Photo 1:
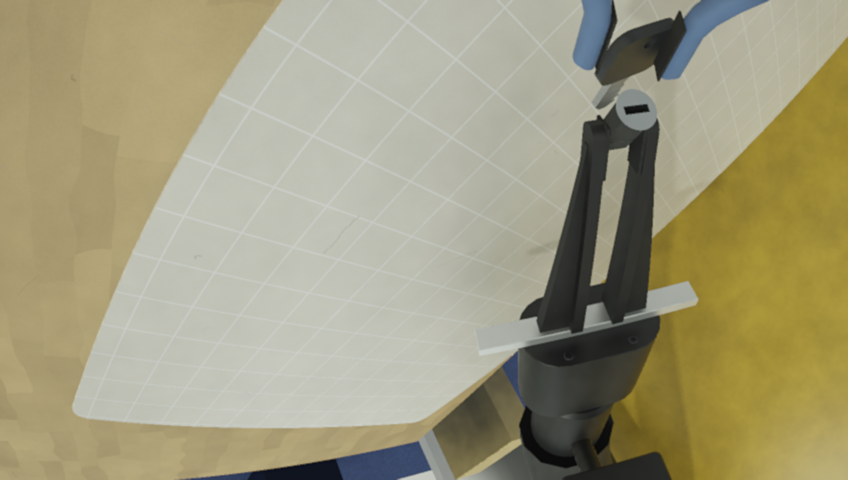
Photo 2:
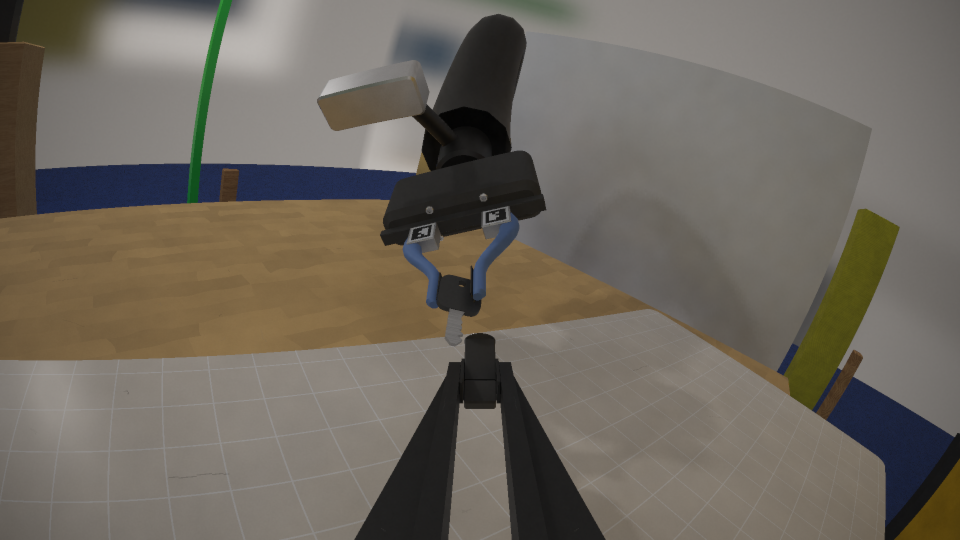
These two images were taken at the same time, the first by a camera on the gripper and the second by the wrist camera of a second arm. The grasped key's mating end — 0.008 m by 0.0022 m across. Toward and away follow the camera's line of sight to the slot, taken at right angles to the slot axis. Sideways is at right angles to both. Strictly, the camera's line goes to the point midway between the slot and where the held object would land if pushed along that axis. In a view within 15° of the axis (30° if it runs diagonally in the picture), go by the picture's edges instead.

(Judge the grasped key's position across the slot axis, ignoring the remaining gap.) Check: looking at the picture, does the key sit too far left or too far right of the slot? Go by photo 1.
Too far left
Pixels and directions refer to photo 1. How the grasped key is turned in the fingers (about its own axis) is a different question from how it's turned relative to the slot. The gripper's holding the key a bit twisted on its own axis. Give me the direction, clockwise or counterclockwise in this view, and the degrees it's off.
Counterclockwise, 30°
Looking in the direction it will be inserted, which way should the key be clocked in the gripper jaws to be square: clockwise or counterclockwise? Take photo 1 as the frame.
Clockwise
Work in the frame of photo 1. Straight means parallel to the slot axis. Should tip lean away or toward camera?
away
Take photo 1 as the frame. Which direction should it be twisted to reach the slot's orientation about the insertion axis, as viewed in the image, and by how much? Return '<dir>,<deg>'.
clockwise,15
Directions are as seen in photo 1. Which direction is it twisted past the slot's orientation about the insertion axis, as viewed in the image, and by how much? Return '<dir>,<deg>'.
counterclockwise,15
